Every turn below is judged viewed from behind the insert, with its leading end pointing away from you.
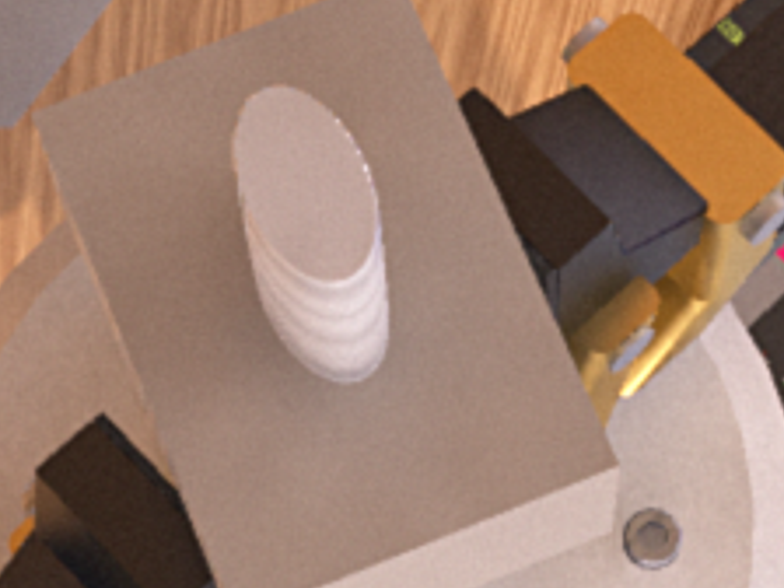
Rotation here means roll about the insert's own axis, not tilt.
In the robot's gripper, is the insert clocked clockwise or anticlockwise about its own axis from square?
anticlockwise
